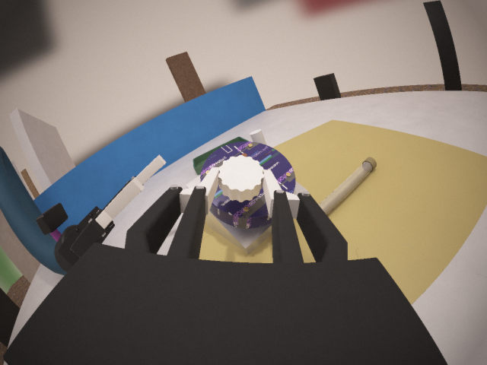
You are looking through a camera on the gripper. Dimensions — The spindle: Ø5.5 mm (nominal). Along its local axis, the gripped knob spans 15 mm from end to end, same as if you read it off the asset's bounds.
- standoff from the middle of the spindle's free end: 2.5 mm
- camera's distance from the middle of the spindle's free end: 19.2 cm
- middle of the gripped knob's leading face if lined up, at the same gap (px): [244, 153]
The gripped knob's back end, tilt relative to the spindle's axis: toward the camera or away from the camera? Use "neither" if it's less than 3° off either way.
neither
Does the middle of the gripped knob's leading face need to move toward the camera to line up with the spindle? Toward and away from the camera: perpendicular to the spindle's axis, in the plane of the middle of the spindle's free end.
no
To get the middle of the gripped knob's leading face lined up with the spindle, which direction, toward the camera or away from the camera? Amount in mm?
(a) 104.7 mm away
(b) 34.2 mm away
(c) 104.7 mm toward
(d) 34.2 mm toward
b
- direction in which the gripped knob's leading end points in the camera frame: [-0.03, 0.59, 0.80]
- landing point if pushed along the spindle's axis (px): [240, 185]
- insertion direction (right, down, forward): [-0.03, 0.58, 0.81]
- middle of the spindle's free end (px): [244, 155]
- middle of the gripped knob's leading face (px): [240, 183]
